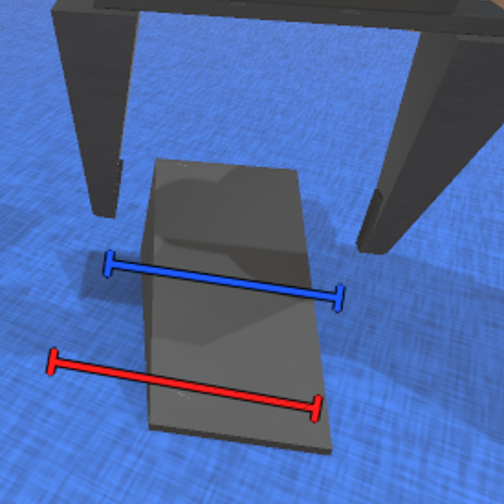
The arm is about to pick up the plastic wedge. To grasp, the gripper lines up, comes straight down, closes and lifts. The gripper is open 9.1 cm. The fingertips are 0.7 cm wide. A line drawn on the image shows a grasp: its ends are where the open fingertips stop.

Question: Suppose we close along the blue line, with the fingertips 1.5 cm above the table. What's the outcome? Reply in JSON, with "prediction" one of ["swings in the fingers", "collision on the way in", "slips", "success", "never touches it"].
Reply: {"prediction": "success"}
